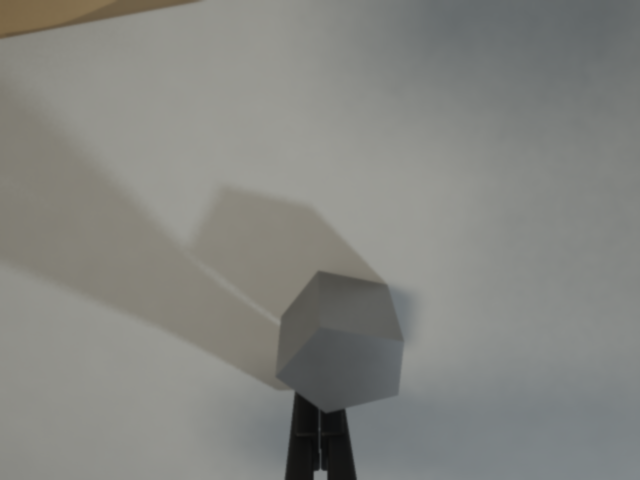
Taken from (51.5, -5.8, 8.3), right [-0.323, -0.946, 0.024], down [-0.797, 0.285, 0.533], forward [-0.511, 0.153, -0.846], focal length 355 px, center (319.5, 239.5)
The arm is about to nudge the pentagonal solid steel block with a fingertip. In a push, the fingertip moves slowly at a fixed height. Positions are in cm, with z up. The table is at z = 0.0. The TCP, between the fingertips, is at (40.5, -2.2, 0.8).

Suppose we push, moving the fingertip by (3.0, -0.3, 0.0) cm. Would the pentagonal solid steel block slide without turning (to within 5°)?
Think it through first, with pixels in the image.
The push goes from (318, 404) to (295, 348).
In the image, it goes mostly up.
The center of mass is at (341, 340). Projected to the push's height, it's at (340, 332).
The push's line passes left of the center of mass.
Pushing up, left of the center of mass, turns it clockwise.
Answer: No.
